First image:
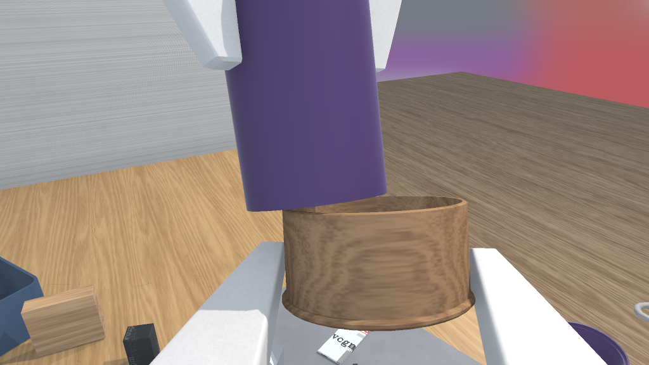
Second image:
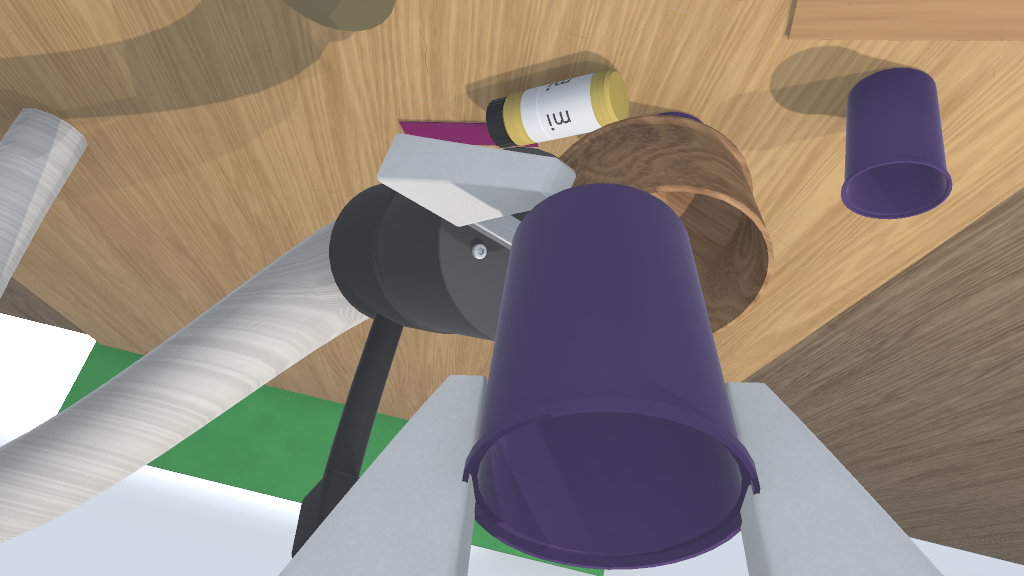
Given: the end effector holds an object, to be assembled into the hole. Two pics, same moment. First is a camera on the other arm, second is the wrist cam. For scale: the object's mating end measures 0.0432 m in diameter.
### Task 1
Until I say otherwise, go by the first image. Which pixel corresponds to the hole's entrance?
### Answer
(372, 203)

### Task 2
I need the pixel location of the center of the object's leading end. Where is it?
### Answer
(317, 200)

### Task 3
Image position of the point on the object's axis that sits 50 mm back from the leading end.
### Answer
(296, 38)

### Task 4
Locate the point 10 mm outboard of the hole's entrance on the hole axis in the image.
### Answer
(370, 171)

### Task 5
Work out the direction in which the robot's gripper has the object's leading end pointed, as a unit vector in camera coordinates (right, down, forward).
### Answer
[0.13, 0.99, 0.03]

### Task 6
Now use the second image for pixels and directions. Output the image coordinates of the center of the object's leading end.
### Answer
(599, 259)

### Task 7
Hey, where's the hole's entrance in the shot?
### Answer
(657, 279)

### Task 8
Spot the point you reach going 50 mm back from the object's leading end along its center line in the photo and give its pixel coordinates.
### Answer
(604, 428)

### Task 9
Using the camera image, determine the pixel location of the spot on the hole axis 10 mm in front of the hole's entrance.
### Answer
(662, 307)

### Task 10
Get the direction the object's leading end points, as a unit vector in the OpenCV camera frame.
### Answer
[0.08, -0.66, 0.75]

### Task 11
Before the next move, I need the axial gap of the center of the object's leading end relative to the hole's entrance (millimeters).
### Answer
2 mm

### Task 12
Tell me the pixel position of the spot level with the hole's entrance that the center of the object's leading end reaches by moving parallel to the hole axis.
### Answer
(598, 254)

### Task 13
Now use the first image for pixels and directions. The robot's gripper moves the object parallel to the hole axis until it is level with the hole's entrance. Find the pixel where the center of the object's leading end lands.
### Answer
(317, 206)

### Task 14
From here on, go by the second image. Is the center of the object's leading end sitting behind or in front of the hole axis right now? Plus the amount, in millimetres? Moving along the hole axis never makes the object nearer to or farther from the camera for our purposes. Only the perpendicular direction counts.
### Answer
in front, 11 mm

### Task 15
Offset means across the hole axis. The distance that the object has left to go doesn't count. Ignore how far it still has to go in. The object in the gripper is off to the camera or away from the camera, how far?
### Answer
To the camera, 11 mm.

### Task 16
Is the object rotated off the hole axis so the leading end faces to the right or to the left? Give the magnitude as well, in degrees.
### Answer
right, 2.6 degrees

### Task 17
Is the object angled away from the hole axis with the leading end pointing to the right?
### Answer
yes

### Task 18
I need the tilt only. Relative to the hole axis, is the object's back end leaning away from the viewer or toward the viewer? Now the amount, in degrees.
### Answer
toward, 3.5 degrees

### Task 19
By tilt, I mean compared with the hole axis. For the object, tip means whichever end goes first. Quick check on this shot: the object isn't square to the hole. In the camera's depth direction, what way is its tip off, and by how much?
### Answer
Away from the camera, 3.5°

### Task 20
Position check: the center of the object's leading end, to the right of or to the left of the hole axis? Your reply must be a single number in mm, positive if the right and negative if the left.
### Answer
-13

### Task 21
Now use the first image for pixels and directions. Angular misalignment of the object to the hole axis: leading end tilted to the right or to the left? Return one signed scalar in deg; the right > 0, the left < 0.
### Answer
4.4

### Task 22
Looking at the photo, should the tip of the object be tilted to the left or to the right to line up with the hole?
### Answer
To the left.
